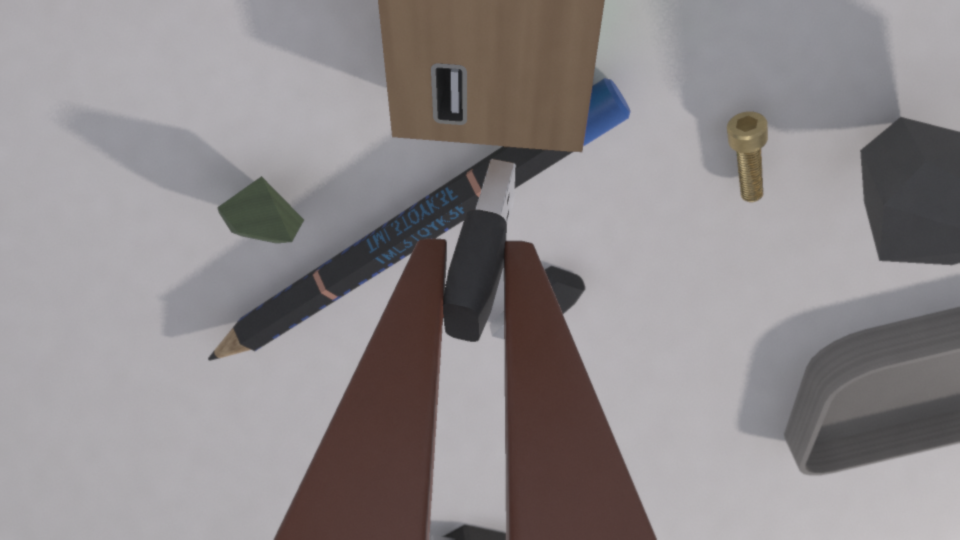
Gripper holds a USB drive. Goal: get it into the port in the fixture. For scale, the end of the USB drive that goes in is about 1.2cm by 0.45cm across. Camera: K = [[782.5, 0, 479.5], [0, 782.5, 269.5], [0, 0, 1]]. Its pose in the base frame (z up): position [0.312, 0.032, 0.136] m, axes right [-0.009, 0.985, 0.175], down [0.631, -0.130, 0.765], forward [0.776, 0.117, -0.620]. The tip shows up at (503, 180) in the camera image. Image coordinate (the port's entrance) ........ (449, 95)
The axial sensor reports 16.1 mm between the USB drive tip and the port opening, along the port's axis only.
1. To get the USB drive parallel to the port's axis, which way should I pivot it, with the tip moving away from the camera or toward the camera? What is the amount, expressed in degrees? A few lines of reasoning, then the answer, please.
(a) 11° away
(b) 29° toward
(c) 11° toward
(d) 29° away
Tip at (503, 180)
20 mm back along its center line: (475, 272)
If it were straight, that would be at (492, 263)
The difference has a component of 13.9 px away from the camera
At about 3.73 px/mm, that's 13.9 / 3.73 = 3.7 mm
Its tail end leans asin(3.7 / 20) = 11° that way, so its tip points toward the camera
=> a
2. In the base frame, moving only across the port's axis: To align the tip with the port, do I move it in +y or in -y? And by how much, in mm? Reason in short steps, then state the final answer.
Move right ≈ -12.5 mm, along [0.12, 0.95, 0.28]
Move away from the camera ≈ -4.2 mm, along [0.99, -0.12, -0.03]
y: -12.5 × 0.95 + -4.2 × -0.12 = -11.4 mm
=> -y, 11.4 mm
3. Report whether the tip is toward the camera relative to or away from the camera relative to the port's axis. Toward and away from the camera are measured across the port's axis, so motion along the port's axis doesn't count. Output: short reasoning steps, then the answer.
Tip at (503, 180), port at (449, 95)
Gap along the axis ≈ 16.1 mm
Pushed straight in, it lands at (510, 123)
Its miss has a component of 17.0 px away from the camera
Scale that way ≈ 4.05 px/mm
Offset = 17.0 / 4.05 = 4.2 mm
=> away
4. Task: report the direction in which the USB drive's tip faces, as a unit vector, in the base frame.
[-0.17, 0.41, -0.90]
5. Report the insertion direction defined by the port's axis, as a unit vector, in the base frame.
[0.00, 0.28, -0.96]
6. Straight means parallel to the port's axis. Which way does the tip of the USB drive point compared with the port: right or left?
Right
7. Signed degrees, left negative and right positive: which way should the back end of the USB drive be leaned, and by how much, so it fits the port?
+7°
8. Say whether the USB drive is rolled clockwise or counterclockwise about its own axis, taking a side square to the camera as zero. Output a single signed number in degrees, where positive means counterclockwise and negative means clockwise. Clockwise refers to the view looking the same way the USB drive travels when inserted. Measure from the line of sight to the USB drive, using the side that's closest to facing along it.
9
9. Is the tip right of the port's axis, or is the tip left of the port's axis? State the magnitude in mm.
right, 12.5 mm
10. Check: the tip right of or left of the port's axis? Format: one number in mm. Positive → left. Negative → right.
-12.5
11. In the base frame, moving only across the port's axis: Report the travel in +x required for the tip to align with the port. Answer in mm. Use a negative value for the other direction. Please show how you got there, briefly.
Move right ≈ -12.5 mm, along [0.12, 0.95, 0.28]
Move away from the camera ≈ -4.2 mm, along [0.99, -0.12, -0.03]
x: -12.5 × 0.12 + -4.2 × 0.99 = -5.7 mm
=> -5.7
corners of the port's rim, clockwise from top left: (435, 67), (462, 69), (462, 121), (437, 119)
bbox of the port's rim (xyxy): [435, 67, 462, 121]
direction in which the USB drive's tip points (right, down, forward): [0.25, -0.85, 0.47]
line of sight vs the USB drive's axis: 55°
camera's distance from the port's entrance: 15.4 cm
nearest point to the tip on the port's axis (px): (437, 152)
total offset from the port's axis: 13.2 mm
